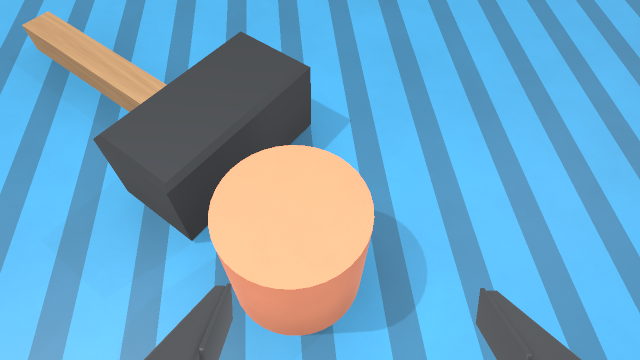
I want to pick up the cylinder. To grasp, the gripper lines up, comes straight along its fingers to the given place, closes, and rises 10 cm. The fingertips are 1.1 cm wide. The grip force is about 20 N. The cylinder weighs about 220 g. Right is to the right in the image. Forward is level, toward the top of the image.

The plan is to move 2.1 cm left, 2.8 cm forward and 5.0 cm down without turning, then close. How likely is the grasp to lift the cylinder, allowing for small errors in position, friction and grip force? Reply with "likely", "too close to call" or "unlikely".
unlikely
